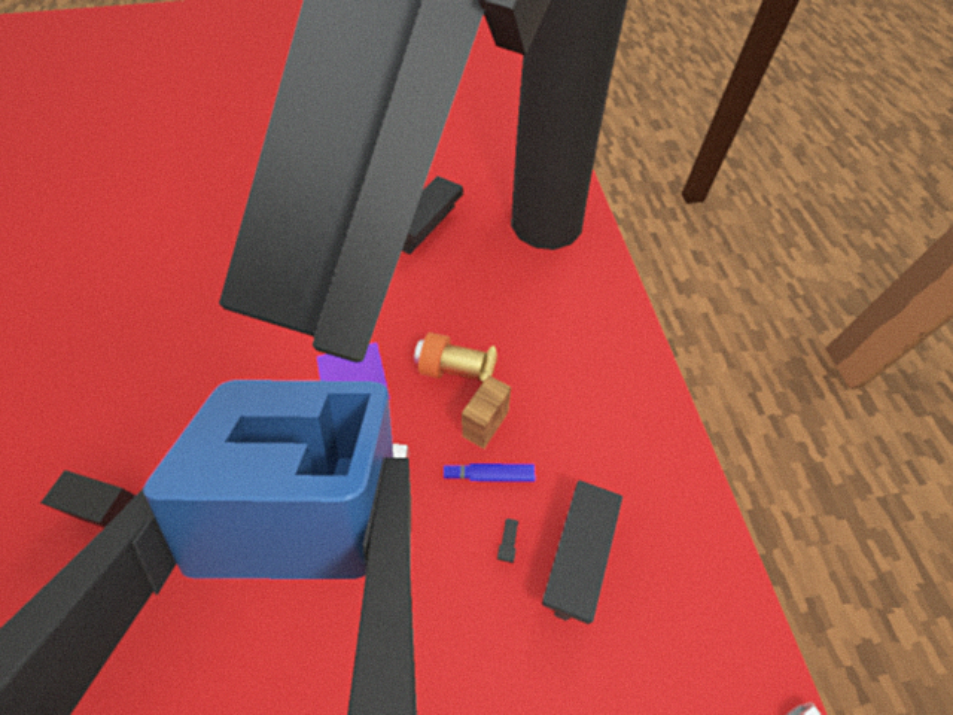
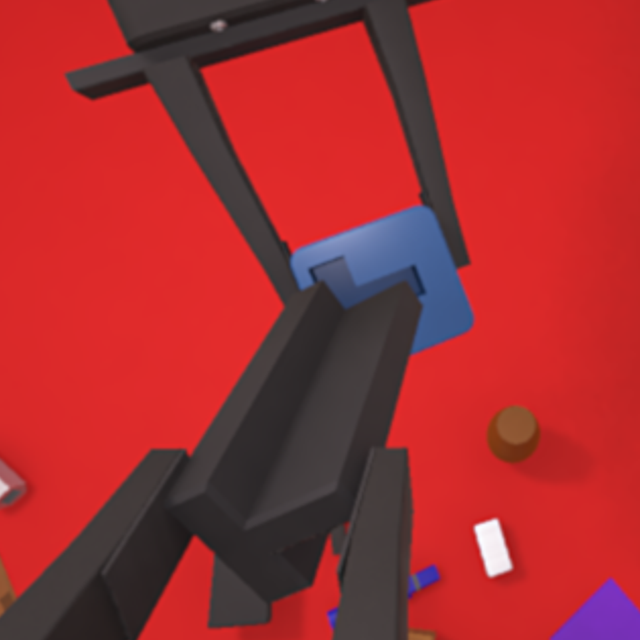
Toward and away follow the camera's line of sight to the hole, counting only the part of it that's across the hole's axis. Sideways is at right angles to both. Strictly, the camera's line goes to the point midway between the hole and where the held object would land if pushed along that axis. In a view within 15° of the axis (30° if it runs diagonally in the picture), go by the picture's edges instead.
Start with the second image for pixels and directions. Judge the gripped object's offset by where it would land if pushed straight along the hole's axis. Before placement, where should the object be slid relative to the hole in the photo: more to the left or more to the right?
It should be slid more to the right.
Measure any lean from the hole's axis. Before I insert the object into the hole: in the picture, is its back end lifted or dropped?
Dropped
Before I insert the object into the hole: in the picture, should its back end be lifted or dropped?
Lifted
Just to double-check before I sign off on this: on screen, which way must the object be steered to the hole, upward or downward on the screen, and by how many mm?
Upward, 3.8 mm
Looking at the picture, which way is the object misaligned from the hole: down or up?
Down
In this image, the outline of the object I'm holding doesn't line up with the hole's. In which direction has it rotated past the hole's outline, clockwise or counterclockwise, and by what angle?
Counterclockwise, 10°.
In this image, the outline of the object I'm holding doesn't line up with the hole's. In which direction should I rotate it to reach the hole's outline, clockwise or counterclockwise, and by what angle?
Clockwise, 10°.
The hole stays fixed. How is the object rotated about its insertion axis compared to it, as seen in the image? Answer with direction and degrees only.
counterclockwise 10 degrees
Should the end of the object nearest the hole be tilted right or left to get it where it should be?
left
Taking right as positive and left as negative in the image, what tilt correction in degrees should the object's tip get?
-12°
